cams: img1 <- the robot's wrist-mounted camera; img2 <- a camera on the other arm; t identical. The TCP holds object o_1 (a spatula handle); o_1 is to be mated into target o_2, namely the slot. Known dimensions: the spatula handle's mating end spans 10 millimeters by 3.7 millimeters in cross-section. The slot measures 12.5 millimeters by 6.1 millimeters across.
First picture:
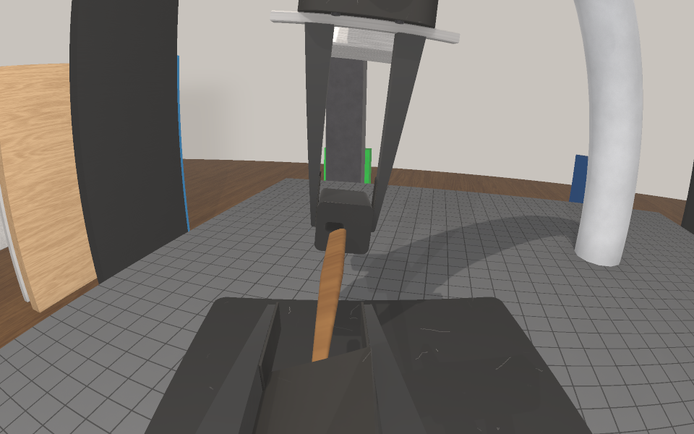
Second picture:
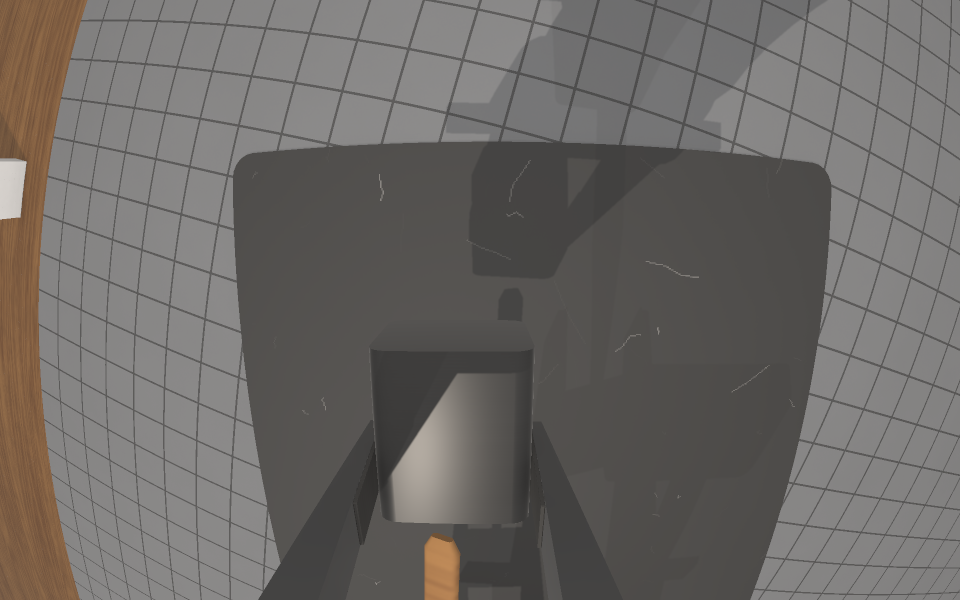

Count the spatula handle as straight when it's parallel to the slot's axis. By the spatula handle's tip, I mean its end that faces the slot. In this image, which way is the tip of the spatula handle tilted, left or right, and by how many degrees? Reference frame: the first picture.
Right, 3 degrees
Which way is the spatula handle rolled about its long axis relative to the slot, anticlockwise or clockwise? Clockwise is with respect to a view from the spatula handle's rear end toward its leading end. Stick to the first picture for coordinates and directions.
Anticlockwise
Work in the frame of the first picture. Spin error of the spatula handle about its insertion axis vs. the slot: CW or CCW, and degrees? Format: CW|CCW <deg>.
CCW 26
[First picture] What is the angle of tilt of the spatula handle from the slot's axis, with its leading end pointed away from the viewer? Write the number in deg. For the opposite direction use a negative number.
0
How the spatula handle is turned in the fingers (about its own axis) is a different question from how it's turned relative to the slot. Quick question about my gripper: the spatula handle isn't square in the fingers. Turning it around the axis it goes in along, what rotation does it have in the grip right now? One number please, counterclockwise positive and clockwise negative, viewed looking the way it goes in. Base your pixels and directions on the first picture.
20°
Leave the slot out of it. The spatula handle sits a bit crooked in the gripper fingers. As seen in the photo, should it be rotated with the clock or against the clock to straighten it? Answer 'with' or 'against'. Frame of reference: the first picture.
with
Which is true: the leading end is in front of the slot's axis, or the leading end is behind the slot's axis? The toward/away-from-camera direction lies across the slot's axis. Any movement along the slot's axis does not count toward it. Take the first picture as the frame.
In front
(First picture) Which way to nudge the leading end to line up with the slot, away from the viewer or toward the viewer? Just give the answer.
Away
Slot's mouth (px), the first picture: (334, 227)
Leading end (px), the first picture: (338, 231)
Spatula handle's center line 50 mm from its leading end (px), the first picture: (333, 266)
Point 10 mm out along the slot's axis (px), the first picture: (334, 232)
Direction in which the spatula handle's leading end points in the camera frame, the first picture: [0.02, -0.27, 0.96]
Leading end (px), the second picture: (442, 537)
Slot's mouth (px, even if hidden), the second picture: (433, 489)
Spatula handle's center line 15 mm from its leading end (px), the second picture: (441, 581)
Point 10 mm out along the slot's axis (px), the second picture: (435, 522)
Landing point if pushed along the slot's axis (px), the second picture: (440, 493)
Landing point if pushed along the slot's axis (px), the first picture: (337, 224)
